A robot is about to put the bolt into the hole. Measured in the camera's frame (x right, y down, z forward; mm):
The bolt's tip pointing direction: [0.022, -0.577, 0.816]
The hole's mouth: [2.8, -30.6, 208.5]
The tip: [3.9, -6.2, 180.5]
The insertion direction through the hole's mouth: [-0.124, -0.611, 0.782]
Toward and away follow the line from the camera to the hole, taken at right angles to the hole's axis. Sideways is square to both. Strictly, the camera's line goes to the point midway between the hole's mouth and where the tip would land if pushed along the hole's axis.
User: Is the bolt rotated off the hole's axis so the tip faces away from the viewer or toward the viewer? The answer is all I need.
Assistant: Away

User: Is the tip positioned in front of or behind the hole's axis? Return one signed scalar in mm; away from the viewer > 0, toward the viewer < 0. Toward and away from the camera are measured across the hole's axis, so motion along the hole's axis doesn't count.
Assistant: 1.1

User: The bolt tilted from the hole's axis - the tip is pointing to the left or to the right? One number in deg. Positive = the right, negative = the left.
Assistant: 8

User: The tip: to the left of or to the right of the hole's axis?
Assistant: Left
